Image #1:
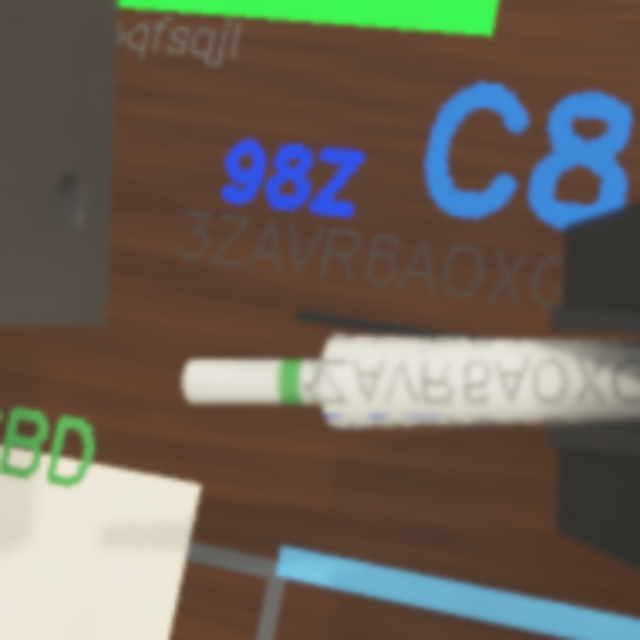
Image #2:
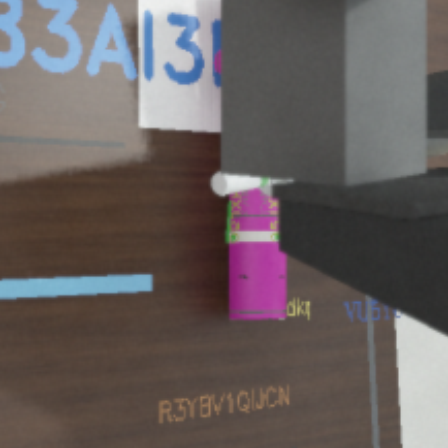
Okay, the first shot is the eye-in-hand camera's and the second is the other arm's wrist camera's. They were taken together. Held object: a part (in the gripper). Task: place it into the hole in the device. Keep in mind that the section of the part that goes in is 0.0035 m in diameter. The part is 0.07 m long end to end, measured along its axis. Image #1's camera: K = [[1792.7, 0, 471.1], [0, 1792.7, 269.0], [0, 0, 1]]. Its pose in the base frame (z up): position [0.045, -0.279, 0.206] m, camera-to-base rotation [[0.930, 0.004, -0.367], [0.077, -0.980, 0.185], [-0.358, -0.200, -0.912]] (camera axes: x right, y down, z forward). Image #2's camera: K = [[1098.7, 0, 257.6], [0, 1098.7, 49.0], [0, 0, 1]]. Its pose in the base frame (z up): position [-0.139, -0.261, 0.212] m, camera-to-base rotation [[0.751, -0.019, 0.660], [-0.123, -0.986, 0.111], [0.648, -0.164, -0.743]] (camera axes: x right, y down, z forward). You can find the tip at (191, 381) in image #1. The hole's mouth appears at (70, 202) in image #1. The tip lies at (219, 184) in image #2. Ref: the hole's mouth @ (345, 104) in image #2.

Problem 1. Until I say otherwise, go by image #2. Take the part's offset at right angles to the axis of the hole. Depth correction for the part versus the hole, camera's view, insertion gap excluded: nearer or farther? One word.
nearer
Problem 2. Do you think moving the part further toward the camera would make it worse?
No
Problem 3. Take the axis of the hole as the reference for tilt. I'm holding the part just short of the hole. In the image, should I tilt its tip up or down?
Up
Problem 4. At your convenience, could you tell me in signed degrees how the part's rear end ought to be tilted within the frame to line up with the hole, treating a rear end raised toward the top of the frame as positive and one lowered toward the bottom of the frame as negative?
-2°
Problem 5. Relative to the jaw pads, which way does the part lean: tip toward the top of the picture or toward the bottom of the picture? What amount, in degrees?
2° down
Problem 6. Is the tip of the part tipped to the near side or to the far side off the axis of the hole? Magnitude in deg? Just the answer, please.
2° to the far side
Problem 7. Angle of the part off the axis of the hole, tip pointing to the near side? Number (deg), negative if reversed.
-2
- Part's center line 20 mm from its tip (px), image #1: (426, 381)
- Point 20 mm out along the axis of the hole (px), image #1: (347, 208)
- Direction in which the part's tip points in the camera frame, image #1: [-0.97, 0.02, 0.23]
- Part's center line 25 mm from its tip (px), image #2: (317, 164)
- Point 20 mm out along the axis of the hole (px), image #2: (418, 99)
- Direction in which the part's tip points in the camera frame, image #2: [-0.65, 0.04, -0.76]
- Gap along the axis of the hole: 0 mm
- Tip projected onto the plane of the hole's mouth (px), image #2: (218, 184)
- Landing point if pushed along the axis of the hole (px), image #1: (189, 381)
